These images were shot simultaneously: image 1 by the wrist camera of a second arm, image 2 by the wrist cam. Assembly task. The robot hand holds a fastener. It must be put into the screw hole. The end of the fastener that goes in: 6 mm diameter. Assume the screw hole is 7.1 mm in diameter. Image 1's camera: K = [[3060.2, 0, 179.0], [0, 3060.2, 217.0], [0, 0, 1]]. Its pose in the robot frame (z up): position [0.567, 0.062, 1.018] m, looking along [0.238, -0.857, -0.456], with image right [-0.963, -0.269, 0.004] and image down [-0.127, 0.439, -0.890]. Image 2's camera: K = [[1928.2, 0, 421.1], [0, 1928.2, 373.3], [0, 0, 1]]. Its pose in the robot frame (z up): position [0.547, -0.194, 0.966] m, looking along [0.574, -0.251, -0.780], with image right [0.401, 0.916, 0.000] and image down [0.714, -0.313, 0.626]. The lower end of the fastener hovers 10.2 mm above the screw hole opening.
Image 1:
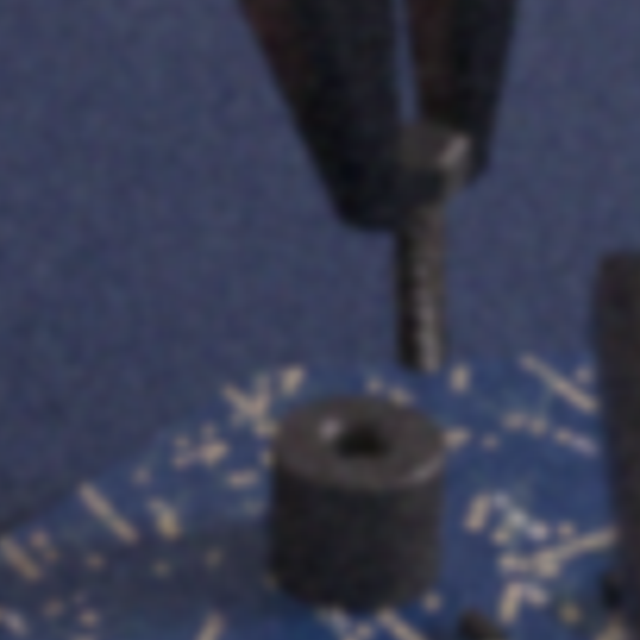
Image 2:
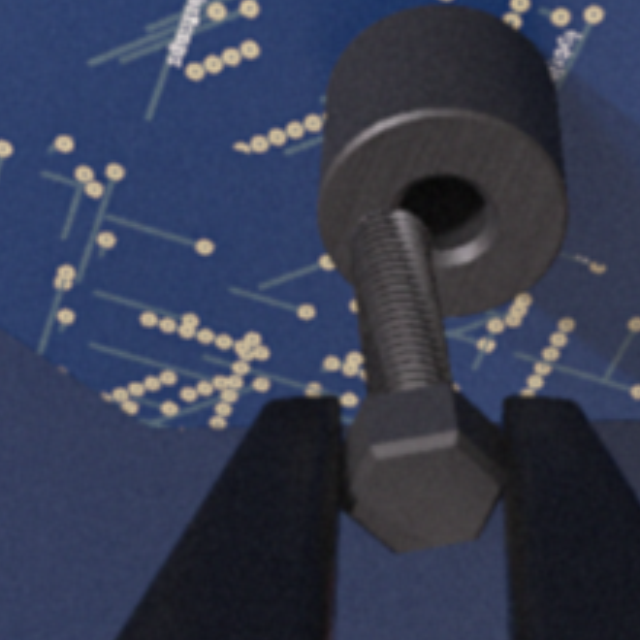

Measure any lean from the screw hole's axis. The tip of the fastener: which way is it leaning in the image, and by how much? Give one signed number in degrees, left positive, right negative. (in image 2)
6°

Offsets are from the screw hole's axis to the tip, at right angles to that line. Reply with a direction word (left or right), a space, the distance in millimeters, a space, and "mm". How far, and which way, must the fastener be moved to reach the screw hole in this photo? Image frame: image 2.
right 4 mm

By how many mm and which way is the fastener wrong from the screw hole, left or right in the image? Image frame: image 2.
4 mm left

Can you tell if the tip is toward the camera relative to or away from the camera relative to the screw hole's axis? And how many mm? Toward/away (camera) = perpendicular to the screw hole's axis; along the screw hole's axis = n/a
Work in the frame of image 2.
Toward, 5 mm

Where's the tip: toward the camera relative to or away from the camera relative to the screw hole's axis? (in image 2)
Toward

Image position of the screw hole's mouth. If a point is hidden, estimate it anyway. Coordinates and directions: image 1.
(358, 438)

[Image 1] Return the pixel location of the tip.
(421, 360)

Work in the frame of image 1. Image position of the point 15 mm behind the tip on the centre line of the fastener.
(418, 245)

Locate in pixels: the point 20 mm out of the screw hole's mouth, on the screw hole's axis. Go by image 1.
(364, 281)

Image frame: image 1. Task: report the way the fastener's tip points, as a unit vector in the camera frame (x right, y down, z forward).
[0.06, 0.85, 0.52]

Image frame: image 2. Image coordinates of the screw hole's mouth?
(442, 220)

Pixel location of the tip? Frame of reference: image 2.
(388, 240)

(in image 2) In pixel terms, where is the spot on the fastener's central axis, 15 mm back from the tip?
(407, 368)

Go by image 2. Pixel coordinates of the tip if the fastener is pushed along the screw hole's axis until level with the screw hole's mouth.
(390, 164)

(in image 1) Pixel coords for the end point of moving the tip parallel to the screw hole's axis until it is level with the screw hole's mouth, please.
(417, 439)

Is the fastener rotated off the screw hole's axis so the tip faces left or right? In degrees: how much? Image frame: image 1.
Right, 3°
